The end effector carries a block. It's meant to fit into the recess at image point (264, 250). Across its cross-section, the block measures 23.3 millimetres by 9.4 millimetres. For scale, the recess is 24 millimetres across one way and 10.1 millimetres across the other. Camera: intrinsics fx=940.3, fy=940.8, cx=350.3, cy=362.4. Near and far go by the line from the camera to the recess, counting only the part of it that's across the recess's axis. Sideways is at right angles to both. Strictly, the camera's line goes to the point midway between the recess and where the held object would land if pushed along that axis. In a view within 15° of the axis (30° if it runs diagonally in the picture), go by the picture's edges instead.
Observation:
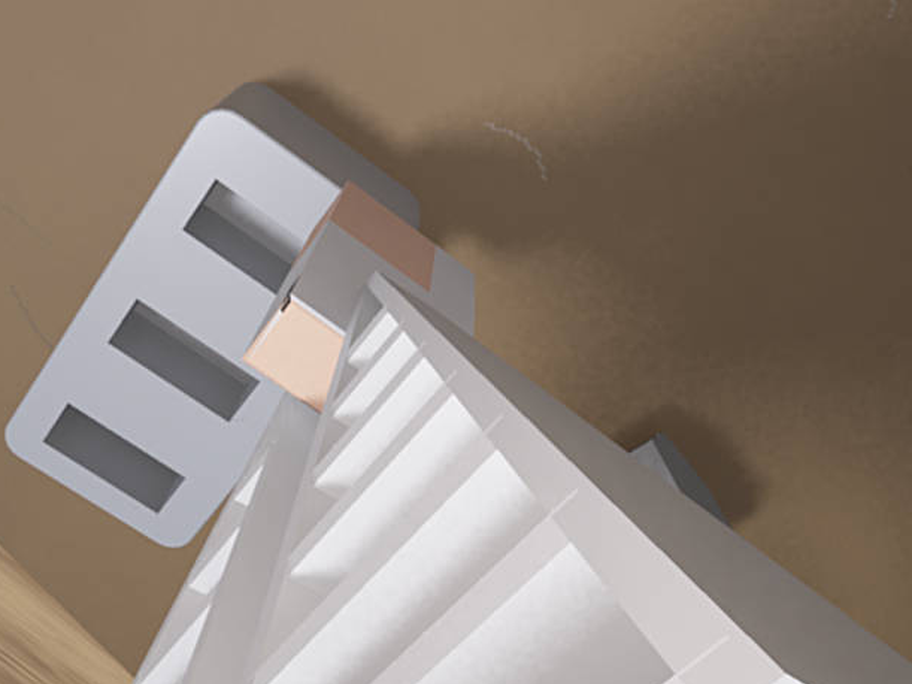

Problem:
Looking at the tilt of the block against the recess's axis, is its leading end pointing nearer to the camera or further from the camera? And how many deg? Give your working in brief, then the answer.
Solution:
If it were straight, the block would be seen about 20° from end-on
It's seen about 19° from end-on
Its tail end leans 20 - 19 = 1° nearer to the camera, so its leading end points further from the camera
So: further, 1°

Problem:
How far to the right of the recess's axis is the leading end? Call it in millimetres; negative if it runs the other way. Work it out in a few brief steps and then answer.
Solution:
Leading end at [394, 250], recess at [264, 250]
Gap along the axis ≈ 1.5 mm
Pushed straight in, it lands at [394, 247]
Its miss has a component of 120.7 px to the right
Scale that way ≈ 6.58 px/mm
Offset = 120.7 / 6.58 = 18.3 mm
So: 18.3

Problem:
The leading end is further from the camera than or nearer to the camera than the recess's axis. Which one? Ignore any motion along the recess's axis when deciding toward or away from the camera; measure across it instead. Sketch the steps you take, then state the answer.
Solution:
Leading end at [394, 250], recess at [264, 250]
Gap along the axis ≈ 1.5 mm
Pushed straight in, it lands at [394, 247]
Its miss has a component of 51.3 px nearer to the camera
Scale that way ≈ 6.15 px/mm
Offset = 51.3 / 6.15 = 8.3 mm
So: nearer
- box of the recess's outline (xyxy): [181, 178, 346, 318]
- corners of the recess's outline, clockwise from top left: [215, 178], [346, 271], [309, 318], [181, 229]
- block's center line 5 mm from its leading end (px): [391, 261]
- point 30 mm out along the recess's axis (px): [217, 331]
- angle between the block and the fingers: 9°
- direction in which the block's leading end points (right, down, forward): [0.12, -0.42, 0.90]
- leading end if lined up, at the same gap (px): [262, 253]
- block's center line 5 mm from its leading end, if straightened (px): [391, 262]
